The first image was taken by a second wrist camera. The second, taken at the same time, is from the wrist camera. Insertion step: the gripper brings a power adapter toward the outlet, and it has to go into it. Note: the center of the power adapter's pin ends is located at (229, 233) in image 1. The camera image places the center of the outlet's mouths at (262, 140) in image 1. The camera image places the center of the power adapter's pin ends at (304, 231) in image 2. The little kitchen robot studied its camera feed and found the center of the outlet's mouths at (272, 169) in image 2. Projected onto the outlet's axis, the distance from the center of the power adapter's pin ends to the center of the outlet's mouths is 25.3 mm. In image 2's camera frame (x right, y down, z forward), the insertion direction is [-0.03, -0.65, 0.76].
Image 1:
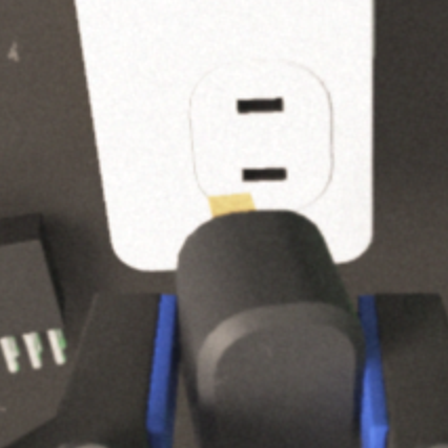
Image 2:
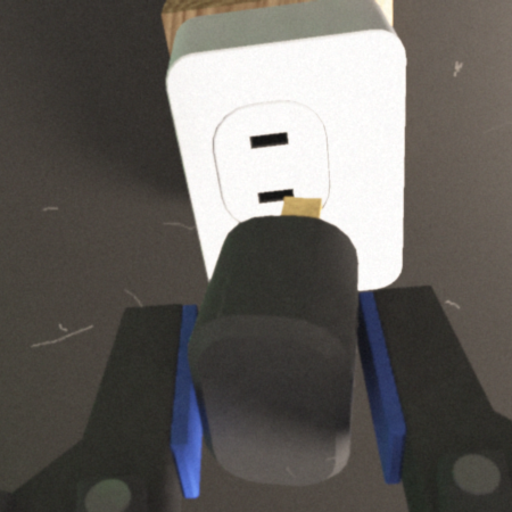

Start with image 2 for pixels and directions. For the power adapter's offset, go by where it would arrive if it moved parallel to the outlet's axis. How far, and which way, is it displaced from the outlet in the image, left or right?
5 mm right
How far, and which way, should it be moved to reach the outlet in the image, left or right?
5 mm left
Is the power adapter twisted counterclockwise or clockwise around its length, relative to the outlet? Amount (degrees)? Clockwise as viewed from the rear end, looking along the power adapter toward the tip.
clockwise, 3°
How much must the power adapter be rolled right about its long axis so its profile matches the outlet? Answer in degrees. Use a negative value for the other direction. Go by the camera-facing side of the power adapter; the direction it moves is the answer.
-3
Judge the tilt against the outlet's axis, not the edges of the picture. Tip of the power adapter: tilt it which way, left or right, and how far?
10° to the left
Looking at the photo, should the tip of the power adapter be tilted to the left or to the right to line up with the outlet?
To the left.
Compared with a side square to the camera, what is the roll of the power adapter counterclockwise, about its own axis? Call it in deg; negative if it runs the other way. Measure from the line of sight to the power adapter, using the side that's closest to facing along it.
10
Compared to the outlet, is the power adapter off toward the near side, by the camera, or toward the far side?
Toward the near side, 1 mm.
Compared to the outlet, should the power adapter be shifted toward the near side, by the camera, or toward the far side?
Toward the far side, 1 mm.
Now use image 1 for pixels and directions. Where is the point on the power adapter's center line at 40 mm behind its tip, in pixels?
(282, 411)
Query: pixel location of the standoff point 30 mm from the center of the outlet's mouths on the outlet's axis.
(261, 244)
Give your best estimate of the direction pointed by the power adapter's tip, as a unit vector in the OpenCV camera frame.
[-0.18, -0.58, 0.79]
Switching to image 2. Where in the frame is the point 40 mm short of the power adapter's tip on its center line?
(272, 408)
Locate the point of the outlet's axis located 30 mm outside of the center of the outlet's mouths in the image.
(279, 255)
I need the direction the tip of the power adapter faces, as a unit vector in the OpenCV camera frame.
[0.15, -0.66, 0.74]
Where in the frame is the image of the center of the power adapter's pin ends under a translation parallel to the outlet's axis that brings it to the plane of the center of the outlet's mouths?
(295, 161)
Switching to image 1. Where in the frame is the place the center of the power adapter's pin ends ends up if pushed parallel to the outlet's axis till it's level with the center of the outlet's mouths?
(233, 147)
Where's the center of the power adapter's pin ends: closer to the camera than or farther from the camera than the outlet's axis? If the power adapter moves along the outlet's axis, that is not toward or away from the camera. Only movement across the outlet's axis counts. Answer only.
farther
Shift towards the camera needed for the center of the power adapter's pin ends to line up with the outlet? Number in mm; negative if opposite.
1
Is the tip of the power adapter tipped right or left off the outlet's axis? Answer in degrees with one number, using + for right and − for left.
-10
